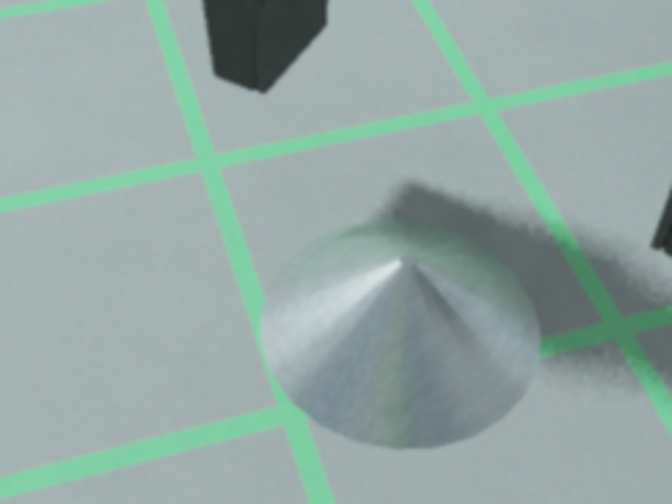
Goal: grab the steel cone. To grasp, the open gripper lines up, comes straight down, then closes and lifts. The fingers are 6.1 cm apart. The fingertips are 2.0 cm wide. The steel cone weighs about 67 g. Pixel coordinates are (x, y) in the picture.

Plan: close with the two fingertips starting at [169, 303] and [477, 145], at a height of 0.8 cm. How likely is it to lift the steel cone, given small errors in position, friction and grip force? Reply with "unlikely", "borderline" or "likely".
unlikely
